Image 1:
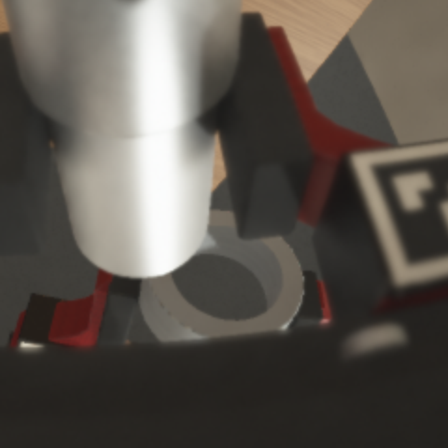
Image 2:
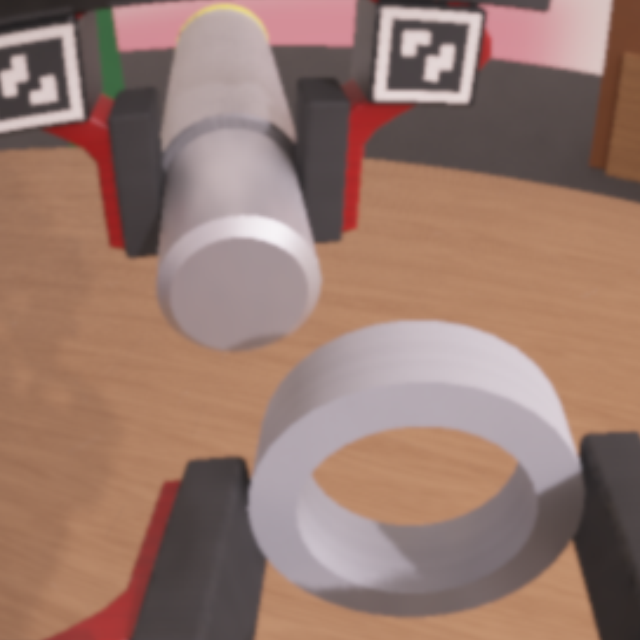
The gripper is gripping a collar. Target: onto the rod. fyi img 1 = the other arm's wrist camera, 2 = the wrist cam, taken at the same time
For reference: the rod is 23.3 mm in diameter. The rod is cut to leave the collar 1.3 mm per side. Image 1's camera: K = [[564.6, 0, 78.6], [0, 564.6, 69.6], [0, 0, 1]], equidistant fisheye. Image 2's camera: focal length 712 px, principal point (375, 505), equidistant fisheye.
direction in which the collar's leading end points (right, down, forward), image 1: [0.08, -0.82, -0.57]
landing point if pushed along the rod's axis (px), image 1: (241, 195)
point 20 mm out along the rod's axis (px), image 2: (248, 391)
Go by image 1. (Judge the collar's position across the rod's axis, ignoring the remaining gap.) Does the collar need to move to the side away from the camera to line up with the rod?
No
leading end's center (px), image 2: (413, 451)
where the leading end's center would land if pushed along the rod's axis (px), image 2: (368, 311)
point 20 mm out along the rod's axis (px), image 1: (143, 277)
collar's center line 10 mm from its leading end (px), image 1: (216, 294)
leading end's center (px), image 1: (227, 270)
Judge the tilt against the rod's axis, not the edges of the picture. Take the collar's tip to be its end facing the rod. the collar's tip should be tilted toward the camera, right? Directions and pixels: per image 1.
yes
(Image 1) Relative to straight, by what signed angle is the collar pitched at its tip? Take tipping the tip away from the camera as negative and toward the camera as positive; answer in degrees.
-8°
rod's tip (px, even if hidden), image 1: (140, 224)
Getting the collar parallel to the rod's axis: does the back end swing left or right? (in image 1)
right
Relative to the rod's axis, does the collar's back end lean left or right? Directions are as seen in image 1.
left
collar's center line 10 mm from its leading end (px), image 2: (417, 511)
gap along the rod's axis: 28.1 mm
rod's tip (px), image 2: (239, 296)
